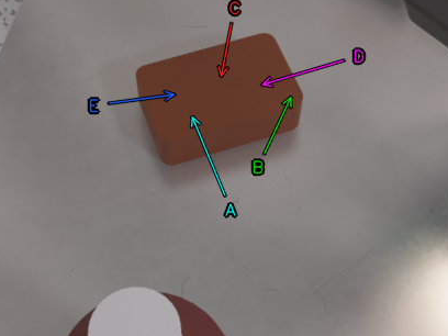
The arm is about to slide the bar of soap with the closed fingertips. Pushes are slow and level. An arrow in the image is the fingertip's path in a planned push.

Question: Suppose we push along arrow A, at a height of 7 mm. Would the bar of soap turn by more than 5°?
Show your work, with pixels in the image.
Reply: The push goes from (225, 195) to (192, 117).
In the image, it goes mostly up.
The center of mass is at (218, 98). Projected to the push's height, it's at (218, 103).
The push's line passes left of the center of mass.
Pushing up, left of the center of mass, turns it clockwise.
Answer: Yes.
